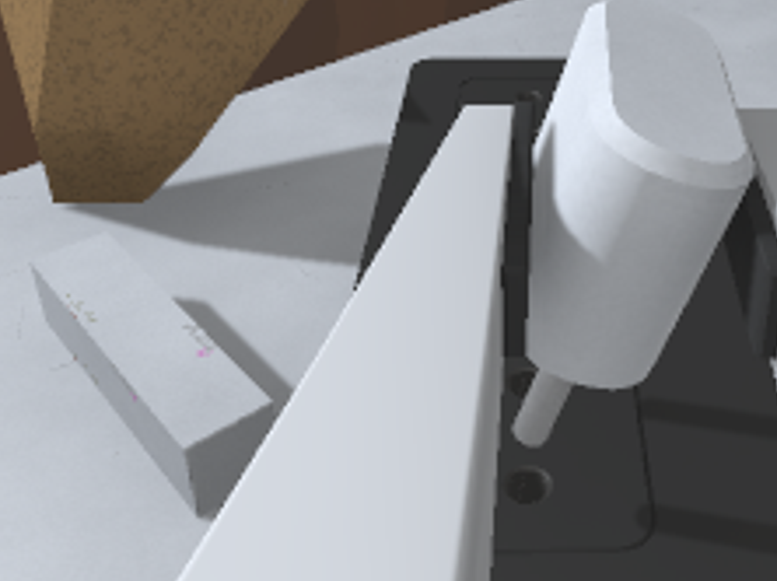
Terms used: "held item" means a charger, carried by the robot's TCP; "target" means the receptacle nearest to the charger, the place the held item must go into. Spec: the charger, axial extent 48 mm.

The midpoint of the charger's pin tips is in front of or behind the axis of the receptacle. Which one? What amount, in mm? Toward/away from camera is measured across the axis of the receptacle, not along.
2 mm in front
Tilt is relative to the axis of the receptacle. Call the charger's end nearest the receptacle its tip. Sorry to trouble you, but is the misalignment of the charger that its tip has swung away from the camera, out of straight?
Yes
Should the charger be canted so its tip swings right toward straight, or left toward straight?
Right
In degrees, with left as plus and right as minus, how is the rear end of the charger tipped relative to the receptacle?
-18°
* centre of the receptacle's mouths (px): (527, 430)
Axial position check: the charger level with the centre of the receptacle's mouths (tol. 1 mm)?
no
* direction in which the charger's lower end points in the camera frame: [-0.33, 0.82, 0.48]
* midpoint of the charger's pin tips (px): (531, 377)
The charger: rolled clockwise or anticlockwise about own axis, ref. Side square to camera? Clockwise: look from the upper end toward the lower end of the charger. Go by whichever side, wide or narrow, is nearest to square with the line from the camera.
anticlockwise
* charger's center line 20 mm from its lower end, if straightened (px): (531, 251)
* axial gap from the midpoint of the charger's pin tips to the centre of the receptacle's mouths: 11 mm
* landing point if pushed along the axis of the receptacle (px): (531, 438)
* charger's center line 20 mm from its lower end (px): (582, 264)
